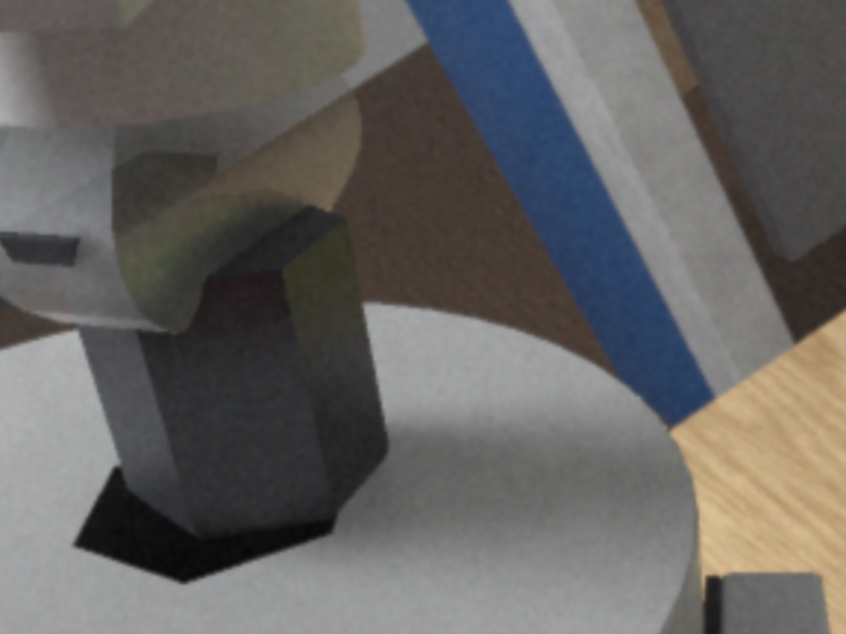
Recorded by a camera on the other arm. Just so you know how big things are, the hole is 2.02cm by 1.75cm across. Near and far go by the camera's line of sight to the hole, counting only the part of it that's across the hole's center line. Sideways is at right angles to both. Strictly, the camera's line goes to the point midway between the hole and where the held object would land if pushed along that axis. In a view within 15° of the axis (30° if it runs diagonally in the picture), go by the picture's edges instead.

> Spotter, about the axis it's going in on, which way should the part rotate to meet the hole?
Counterclockwise
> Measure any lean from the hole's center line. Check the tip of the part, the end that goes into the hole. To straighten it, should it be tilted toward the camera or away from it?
Away from it
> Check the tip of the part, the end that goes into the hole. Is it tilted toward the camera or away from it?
Toward the camera
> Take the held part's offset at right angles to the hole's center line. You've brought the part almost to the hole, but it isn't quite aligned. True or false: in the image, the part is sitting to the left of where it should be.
False
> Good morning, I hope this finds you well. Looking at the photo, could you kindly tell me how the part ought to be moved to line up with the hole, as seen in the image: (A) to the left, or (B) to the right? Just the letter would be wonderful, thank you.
A
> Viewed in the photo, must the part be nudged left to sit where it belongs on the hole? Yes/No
Yes
